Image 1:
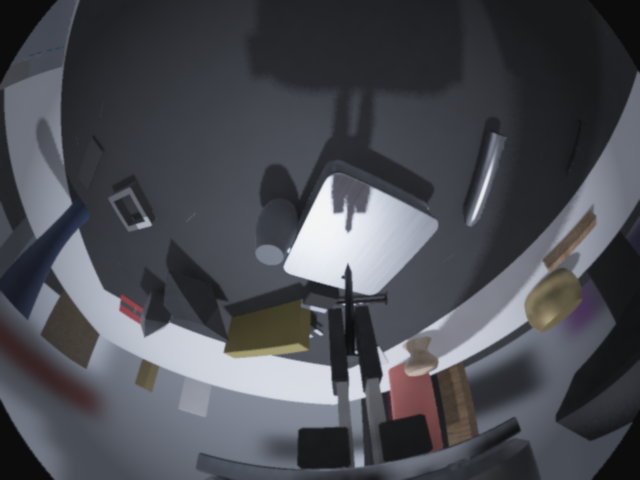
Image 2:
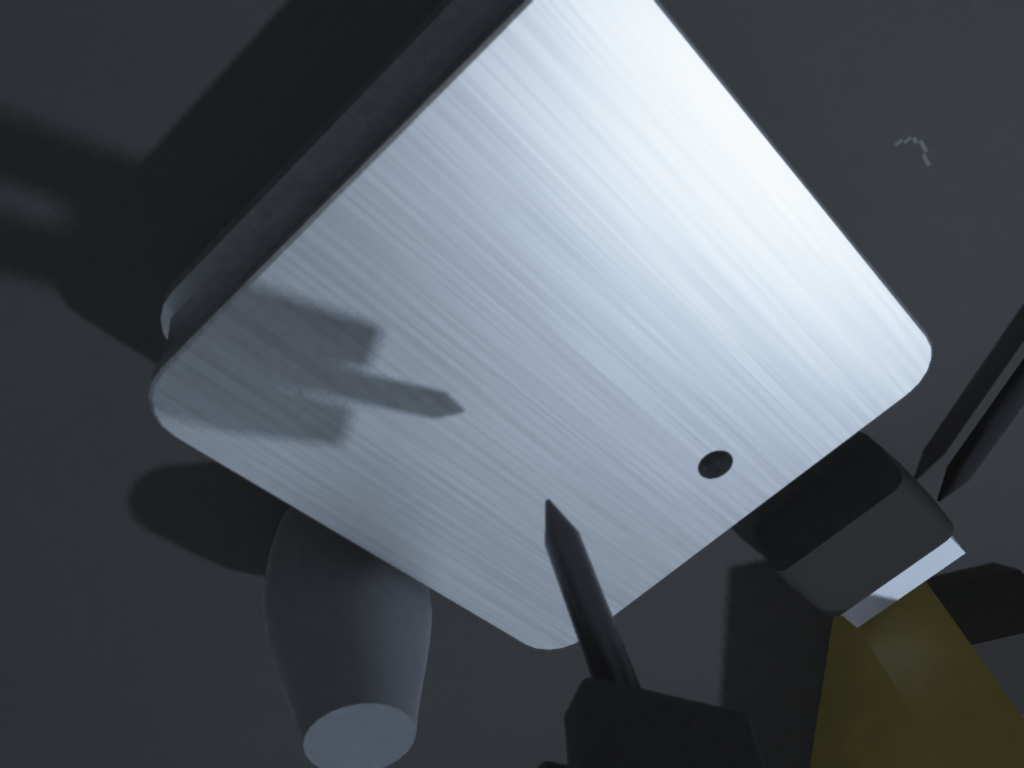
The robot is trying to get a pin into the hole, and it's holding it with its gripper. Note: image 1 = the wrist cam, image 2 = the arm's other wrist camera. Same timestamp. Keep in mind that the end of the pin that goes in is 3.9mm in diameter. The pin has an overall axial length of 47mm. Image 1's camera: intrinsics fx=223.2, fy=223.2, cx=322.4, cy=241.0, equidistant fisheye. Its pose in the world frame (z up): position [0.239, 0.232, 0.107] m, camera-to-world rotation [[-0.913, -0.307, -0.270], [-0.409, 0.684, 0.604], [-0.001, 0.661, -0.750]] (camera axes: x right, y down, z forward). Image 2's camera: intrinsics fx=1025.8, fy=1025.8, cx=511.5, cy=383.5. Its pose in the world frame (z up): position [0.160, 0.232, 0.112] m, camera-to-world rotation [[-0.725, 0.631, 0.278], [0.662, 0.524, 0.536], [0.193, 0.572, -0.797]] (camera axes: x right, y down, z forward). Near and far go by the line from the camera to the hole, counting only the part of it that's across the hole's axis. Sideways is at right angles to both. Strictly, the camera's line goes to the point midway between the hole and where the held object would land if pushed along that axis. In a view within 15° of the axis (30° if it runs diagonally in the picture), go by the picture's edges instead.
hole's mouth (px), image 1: [344, 277]
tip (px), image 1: [347, 262]
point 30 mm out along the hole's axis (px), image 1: [347, 319]
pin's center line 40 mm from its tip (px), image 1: [350, 341]
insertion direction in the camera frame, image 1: [0.00, -0.66, 0.75]
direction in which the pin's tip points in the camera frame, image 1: [0.04, -0.71, 0.70]
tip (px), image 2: [547, 501]
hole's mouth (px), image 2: [715, 464]
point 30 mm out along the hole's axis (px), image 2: [817, 649]
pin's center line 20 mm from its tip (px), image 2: [604, 652]
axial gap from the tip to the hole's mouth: 12.8 mm
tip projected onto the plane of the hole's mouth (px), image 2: [523, 428]
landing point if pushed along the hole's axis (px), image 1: [345, 245]
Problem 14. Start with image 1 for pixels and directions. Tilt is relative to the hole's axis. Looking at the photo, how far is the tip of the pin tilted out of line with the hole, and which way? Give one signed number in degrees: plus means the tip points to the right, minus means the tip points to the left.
2.8°
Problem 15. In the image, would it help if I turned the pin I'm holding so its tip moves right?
No
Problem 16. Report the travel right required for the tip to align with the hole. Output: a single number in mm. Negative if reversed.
-2.5
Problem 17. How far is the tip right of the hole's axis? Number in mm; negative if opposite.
2.5
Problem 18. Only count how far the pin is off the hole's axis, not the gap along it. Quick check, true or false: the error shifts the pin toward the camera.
True
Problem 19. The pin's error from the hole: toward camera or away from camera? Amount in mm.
Toward camera, 26.5 mm.
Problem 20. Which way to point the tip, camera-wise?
Away from the camera.
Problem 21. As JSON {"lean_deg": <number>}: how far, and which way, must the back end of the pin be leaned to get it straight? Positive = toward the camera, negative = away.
{"lean_deg": 3.5}
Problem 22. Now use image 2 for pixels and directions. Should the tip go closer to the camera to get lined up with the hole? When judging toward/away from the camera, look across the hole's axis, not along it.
no
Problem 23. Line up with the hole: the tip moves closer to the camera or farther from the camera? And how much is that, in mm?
farther, 18.1 mm
